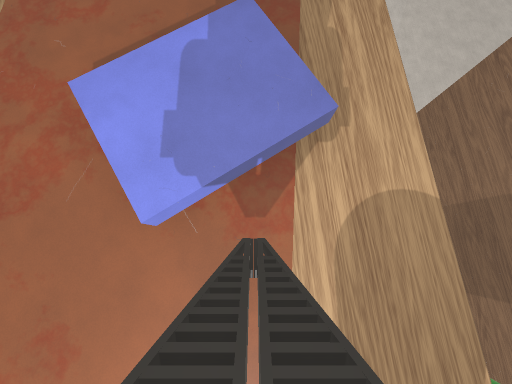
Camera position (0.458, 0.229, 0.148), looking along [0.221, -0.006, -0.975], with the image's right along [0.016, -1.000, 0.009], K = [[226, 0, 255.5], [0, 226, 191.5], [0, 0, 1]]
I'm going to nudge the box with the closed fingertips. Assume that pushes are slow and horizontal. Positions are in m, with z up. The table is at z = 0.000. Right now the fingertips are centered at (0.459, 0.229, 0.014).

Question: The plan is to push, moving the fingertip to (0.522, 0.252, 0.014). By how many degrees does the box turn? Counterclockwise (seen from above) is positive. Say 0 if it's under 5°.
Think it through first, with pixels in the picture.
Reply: The push goes from (253, 242) to (219, 140).
In the picture, it goes mostly up.
The center of mass is at (205, 103).
The push's line passes through the center of mass.
Pushing up, through the center of mass, slides it with almost no turn.
Answer: 0

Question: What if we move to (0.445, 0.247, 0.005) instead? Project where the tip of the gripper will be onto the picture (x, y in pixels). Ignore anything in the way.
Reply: (222, 264)

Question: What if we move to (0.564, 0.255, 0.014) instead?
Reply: (217, 83)
